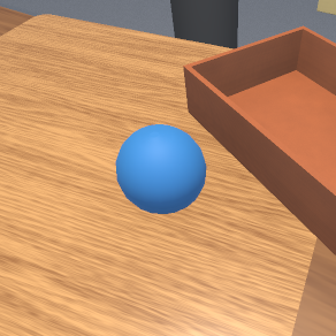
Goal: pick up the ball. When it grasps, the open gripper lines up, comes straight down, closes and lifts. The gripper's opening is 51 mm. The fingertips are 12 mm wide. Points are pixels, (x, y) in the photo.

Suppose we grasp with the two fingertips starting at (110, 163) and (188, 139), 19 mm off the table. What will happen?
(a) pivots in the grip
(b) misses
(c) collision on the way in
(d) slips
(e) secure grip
d
